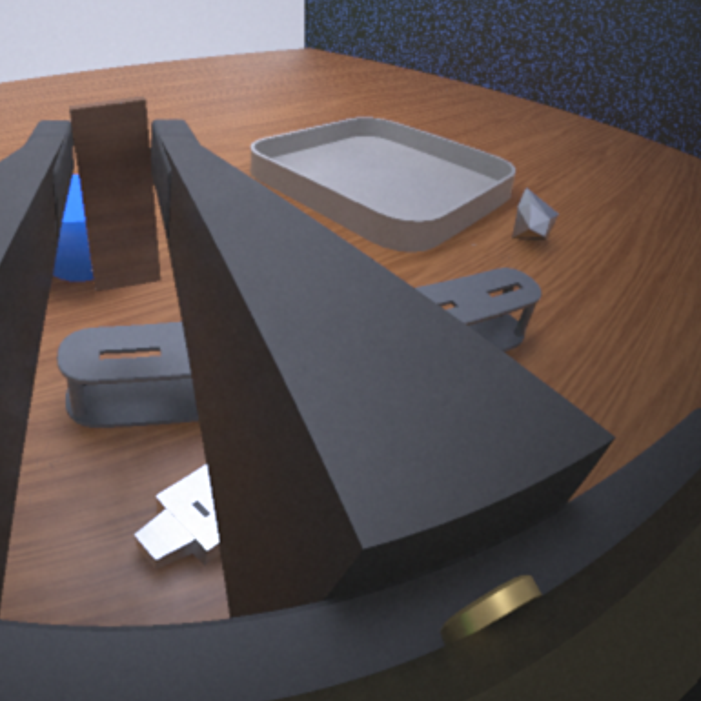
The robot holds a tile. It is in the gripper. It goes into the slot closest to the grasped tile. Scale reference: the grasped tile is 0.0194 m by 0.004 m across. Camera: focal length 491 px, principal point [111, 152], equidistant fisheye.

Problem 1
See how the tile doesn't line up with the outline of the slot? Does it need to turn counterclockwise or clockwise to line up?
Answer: clockwise
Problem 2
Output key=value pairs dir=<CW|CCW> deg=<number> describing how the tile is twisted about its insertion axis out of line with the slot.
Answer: dir=CCW deg=7
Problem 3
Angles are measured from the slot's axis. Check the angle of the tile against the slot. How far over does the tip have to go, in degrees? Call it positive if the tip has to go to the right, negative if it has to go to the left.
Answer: -2°
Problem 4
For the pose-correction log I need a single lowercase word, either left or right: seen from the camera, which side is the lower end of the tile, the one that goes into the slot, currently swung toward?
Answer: right
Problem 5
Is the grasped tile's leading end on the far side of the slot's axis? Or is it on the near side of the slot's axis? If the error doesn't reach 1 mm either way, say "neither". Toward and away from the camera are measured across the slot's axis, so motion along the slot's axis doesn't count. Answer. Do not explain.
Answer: far side
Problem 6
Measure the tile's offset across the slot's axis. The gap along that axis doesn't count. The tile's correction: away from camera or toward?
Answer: Toward the camera.
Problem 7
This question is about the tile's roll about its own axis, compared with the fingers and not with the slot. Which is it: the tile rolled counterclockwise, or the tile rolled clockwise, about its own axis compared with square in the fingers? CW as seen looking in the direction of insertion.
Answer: counterclockwise
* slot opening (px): [129, 353]
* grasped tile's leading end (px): [127, 283]
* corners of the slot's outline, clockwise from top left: [99, 350], [160, 346], [161, 355], [98, 359]
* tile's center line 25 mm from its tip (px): [119, 207]
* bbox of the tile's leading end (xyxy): [94, 274, 161, 292]
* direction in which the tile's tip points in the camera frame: [0.11, 0.94, 0.33]
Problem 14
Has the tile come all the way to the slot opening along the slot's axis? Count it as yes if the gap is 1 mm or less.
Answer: no
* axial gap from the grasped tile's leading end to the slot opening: 26.3 mm
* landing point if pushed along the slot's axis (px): [131, 348]
